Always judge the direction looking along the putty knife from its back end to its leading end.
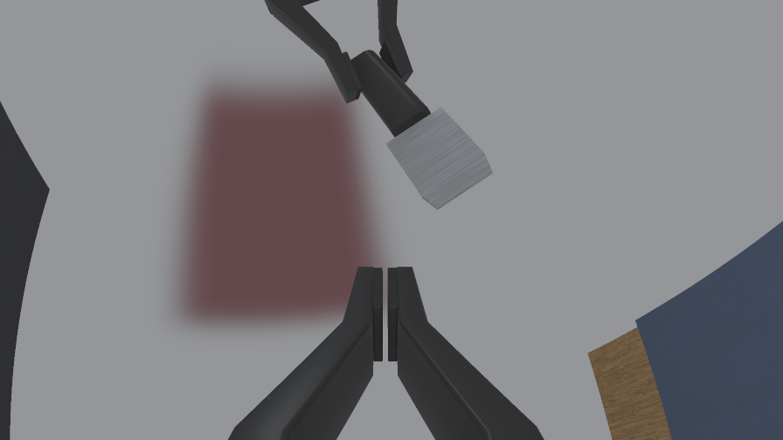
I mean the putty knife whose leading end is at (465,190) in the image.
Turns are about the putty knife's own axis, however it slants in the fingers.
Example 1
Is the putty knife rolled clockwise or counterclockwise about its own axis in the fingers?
Clockwise
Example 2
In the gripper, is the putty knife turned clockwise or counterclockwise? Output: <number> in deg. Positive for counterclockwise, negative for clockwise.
-17
